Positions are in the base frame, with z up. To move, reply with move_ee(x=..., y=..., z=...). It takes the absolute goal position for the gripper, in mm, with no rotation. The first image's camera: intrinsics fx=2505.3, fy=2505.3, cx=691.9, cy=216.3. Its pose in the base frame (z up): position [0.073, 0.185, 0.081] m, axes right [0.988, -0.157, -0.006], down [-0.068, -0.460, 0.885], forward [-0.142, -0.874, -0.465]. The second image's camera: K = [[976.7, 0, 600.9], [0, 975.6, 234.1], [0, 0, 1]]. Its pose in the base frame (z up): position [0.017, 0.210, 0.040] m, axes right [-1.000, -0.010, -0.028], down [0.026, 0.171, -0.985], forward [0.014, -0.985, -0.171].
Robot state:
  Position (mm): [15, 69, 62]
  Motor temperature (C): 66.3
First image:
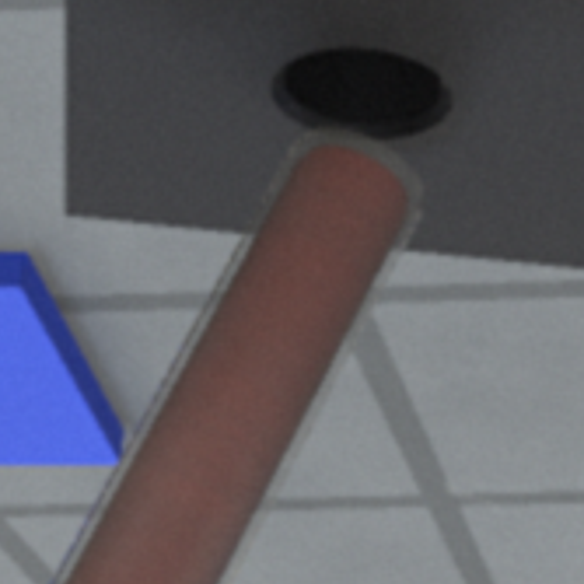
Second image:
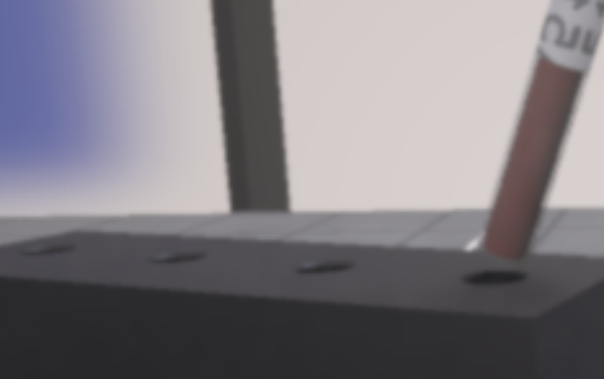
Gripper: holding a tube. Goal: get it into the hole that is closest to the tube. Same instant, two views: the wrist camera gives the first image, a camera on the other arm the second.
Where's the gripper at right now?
[15, 69, 62]

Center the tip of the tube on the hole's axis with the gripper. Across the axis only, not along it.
move_ee(x=16, y=73, z=62)

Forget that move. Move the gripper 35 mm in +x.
move_ee(x=50, y=69, z=62)
